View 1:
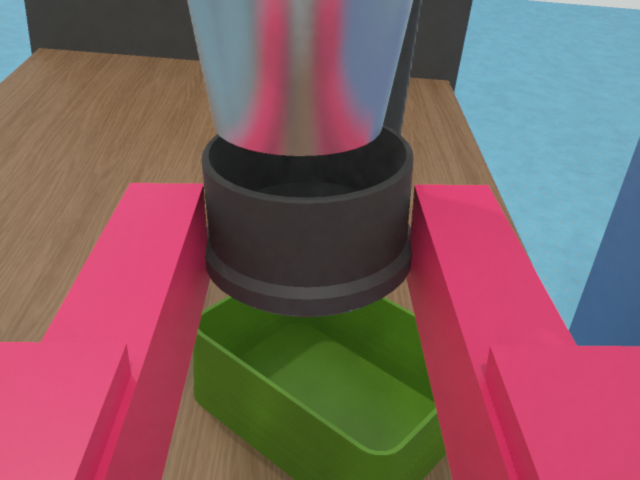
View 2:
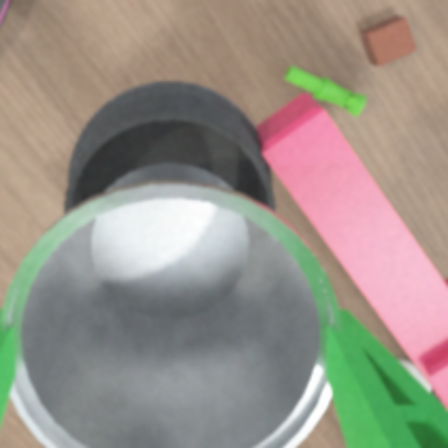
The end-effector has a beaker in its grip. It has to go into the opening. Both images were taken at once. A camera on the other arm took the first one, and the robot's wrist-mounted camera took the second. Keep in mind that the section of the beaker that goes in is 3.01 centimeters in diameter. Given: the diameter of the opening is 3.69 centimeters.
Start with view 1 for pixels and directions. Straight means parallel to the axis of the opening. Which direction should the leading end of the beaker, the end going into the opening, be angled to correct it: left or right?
right
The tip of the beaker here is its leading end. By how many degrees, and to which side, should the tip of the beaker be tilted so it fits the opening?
2° to the right
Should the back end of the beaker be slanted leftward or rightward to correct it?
It should be slanted leftward.
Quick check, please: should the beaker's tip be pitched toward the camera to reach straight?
No
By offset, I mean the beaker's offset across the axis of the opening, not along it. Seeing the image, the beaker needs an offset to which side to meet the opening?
The right
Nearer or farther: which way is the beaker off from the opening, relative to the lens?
Nearer
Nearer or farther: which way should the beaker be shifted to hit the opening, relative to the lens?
Farther
